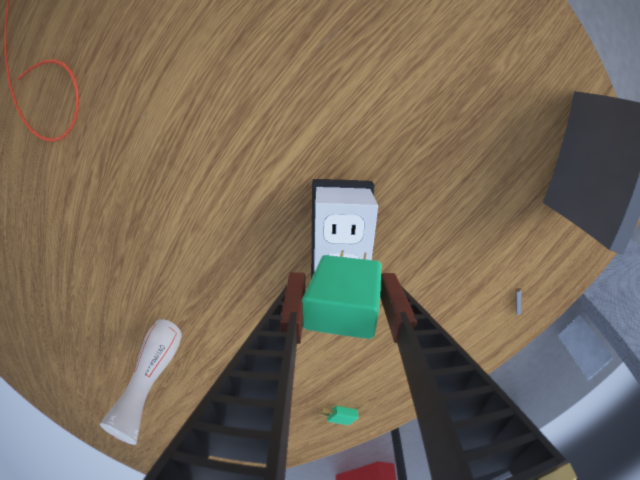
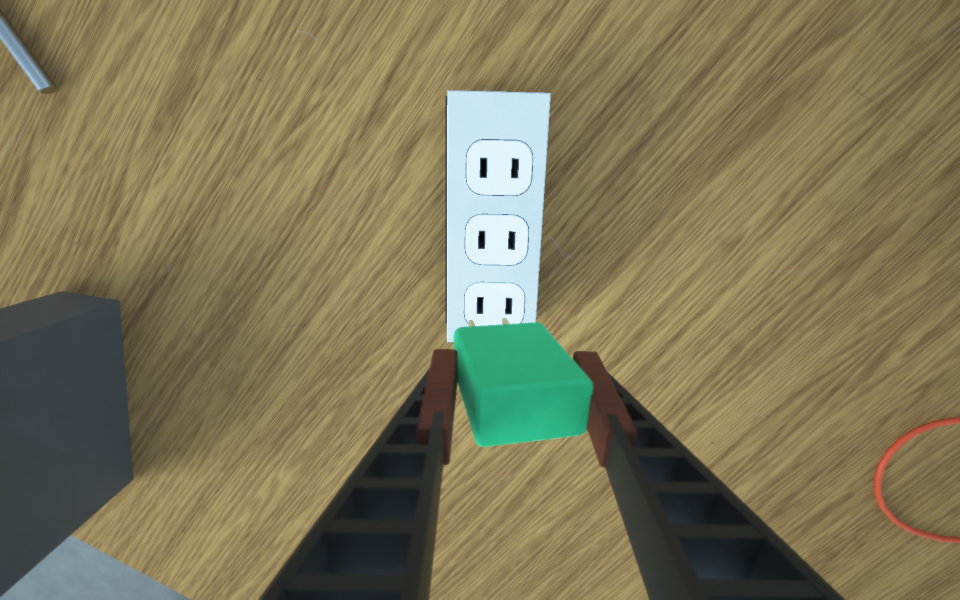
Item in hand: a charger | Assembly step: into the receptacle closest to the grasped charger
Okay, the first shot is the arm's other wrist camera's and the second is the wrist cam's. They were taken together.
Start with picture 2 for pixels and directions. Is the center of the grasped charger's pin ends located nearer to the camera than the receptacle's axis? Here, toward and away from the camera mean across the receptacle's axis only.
yes

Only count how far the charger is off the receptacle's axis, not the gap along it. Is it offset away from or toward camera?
Toward

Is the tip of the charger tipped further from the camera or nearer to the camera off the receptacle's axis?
nearer

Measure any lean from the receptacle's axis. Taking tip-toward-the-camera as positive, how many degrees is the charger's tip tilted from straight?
4 degrees

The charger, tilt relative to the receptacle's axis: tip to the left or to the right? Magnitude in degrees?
left, 11°

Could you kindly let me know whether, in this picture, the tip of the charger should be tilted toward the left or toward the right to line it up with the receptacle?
The tip should be tilted toward the right.
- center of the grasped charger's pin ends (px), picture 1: (353, 255)
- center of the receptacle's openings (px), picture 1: (343, 229)
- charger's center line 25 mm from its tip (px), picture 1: (348, 279)
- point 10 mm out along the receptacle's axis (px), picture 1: (344, 236)
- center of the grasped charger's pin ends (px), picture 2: (487, 326)
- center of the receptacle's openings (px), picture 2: (494, 305)
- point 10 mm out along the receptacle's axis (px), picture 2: (495, 313)
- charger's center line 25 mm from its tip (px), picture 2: (504, 357)
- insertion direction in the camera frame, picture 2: [0.00, -0.29, 0.96]
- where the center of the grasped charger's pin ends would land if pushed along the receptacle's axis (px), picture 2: (486, 302)
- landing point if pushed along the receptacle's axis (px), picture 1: (349, 231)
